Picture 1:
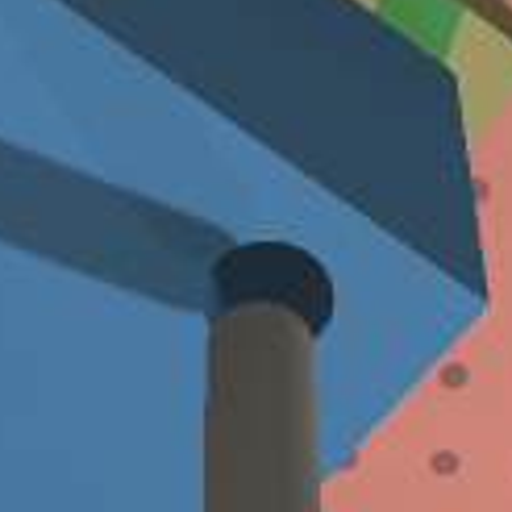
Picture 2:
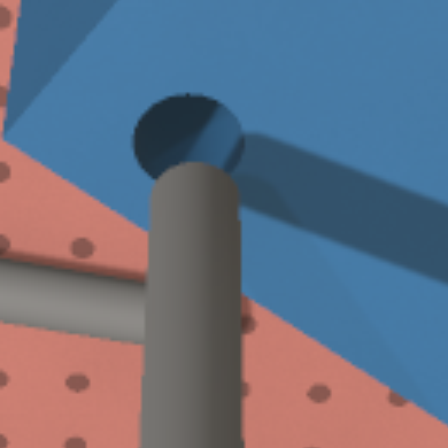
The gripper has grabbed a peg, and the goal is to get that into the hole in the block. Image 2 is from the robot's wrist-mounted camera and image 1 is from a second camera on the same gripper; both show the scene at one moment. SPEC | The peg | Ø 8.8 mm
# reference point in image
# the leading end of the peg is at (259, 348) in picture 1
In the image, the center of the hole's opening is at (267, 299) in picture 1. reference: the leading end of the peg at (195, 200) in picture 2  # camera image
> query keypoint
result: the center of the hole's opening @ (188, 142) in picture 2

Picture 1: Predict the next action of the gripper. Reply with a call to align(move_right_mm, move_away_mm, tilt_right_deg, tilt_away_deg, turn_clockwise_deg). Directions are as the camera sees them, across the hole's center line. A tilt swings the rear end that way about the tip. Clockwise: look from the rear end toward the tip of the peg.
align(0.6, 0.8, -1, 0, 0)
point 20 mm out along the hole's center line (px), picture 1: (267, 422)
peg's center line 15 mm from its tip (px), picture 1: (261, 445)
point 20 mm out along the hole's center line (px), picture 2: (188, 251)
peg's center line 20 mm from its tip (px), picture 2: (193, 318)
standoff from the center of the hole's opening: 9.7 mm
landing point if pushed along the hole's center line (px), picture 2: (194, 149)
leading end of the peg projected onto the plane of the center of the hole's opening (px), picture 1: (260, 291)
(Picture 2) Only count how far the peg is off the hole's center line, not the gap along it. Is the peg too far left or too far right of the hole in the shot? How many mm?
Right, 0.6 mm
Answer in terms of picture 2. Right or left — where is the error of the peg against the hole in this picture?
Right
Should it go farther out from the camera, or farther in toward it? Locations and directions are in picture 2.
Farther in toward the camera, 0.8 mm.
